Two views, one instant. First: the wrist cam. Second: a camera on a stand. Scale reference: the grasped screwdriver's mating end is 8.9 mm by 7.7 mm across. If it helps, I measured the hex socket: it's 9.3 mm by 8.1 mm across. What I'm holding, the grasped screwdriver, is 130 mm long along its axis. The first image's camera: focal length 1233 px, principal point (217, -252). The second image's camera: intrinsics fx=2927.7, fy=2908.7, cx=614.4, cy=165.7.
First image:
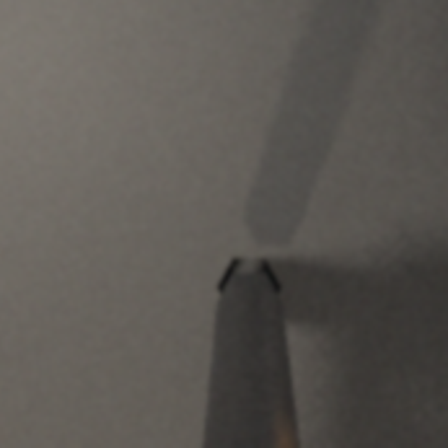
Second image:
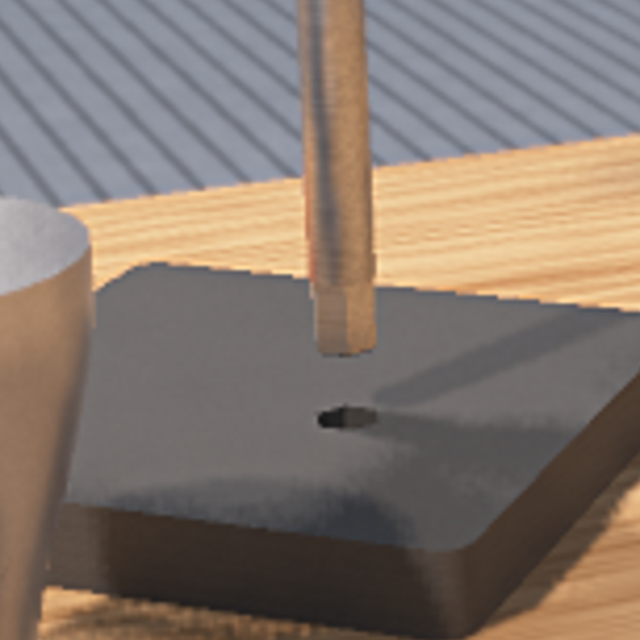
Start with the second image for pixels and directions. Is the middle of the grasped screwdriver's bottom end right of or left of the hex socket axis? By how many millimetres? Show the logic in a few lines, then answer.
Tip at (345, 347), hex socket at (348, 418)
Gap along the axis ≈ 10.0 mm
Pushed straight in, it lands at (348, 417)
Its miss has a component of 0.3 px right
Scale that way ≈ 7.58 px/mm
Offset = 0.3 / 7.58 = 0.0 mm
Final answer: 0.0 mm

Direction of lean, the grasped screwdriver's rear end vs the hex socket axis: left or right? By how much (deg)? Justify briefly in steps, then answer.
Tip at (345, 347)
30 mm back along its center line: (335, 129)
If it were straight, that would be at (335, 129)
The difference has a component of 0.0 px left
At about 7.81 px/mm, that's 0.0 / 7.81 = 0.0 mm
Its rear end leans asin(0.0 / 30) = 0° that way
Final answer: 0°
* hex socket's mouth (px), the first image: (249, 287)
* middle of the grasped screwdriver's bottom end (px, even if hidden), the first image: (249, 303)
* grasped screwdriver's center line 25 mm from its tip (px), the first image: (250, 356)
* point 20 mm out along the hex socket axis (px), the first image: (249, 323)
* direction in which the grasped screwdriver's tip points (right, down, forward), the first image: [0.02, 0.20, 0.98]
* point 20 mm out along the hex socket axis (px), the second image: (342, 276)
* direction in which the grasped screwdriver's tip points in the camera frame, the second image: [0.02, 0.96, 0.29]
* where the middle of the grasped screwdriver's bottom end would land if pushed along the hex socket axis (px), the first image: (249, 286)
